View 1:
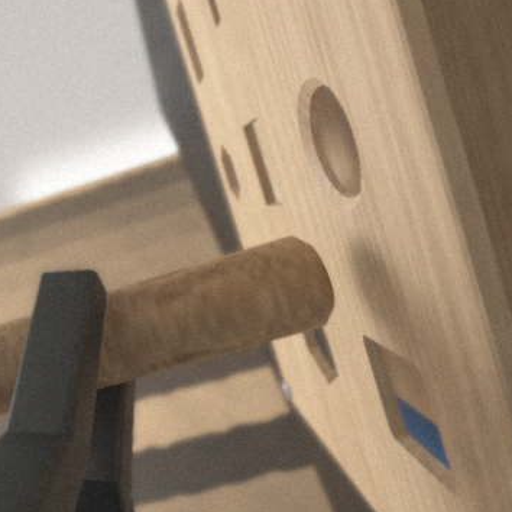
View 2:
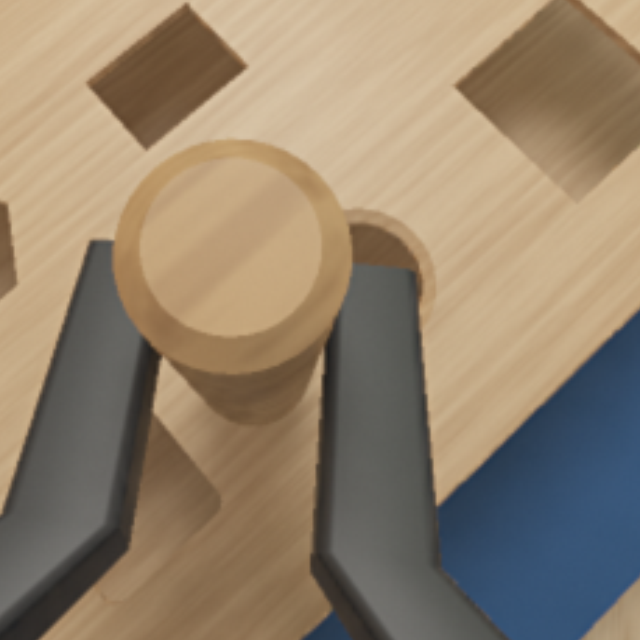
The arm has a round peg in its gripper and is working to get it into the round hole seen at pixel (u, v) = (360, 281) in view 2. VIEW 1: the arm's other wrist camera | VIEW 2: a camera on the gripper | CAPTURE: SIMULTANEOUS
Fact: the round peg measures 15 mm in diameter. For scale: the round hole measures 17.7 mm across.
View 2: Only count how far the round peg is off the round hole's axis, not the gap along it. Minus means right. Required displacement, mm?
-14.9 mm

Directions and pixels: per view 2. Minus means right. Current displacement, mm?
14.9 mm

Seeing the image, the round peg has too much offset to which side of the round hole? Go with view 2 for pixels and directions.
The left

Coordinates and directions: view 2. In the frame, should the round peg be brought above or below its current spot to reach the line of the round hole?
Above
